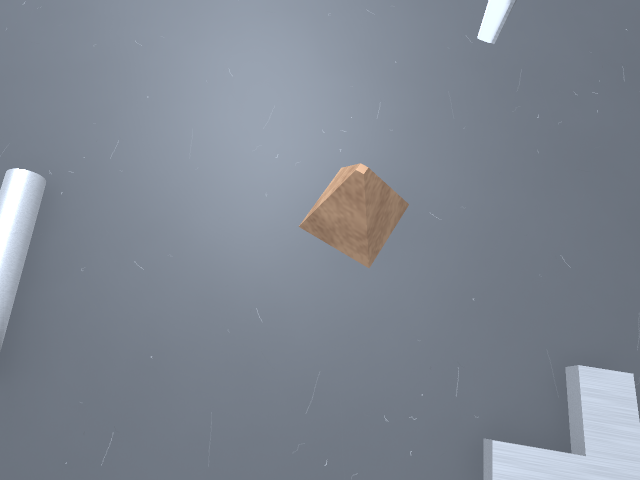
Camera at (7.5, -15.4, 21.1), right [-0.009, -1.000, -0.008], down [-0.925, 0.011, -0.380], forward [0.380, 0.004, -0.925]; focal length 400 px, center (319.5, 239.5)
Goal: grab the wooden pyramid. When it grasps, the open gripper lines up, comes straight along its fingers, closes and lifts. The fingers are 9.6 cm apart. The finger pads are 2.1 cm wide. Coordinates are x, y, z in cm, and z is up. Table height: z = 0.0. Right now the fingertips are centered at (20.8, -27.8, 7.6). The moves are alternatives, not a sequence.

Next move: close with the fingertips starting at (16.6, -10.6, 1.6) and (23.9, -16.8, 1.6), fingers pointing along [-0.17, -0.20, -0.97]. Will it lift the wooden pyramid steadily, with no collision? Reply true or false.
false

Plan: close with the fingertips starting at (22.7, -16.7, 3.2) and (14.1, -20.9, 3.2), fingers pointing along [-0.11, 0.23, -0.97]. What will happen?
It slips out as the fingers close.

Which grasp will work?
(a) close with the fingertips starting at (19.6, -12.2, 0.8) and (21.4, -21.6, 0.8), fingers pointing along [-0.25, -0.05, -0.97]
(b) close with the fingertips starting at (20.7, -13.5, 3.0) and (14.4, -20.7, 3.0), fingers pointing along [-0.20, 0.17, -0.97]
(b)

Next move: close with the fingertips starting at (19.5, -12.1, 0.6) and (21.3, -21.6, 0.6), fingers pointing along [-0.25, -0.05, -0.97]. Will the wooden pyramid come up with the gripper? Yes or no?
No

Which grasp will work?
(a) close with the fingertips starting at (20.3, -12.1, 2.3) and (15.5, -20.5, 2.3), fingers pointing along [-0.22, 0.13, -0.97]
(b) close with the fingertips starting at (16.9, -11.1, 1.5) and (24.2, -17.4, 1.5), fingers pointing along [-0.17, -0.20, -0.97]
(a)

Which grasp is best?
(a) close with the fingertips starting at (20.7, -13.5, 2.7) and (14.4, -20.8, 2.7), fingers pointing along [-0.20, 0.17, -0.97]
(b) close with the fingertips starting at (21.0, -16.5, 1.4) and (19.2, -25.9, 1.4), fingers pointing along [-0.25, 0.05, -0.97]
(a)
